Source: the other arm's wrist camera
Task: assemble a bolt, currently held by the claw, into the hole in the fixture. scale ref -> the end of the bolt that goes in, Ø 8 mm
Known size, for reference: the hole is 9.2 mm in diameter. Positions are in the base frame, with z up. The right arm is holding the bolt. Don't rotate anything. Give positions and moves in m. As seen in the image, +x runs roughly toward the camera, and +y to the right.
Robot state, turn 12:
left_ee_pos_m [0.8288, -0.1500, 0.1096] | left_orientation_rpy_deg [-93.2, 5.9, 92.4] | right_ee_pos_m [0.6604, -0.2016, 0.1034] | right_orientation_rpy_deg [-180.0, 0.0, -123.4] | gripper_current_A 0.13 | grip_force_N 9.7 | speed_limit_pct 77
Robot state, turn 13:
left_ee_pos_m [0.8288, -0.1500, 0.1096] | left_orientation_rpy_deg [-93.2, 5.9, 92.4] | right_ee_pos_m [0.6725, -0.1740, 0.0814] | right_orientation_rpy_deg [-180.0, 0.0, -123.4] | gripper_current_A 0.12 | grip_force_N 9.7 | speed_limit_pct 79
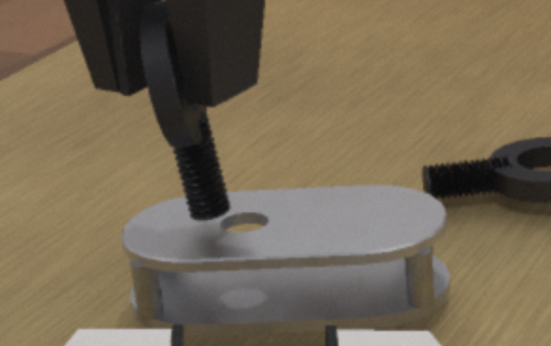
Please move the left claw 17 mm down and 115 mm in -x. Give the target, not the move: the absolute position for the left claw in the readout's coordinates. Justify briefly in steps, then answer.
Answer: Now at [0.8288, -0.1500, 0.1096]
Move by [-0.1150, 0.0000, -0.0170]
x: 0.8288 - 0.1150 = 0.7138
y: -0.1500 + 0.0000 = -0.1500
z: 0.1096 - 0.0170 = 0.0926
Answer: [0.7138, -0.1500, 0.0926]
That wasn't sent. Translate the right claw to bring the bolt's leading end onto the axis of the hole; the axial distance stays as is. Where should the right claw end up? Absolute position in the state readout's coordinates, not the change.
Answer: [0.6712, -0.1681, 0.0814]
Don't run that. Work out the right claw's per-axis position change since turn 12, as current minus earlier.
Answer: [0.0121, 0.0276, -0.0220]
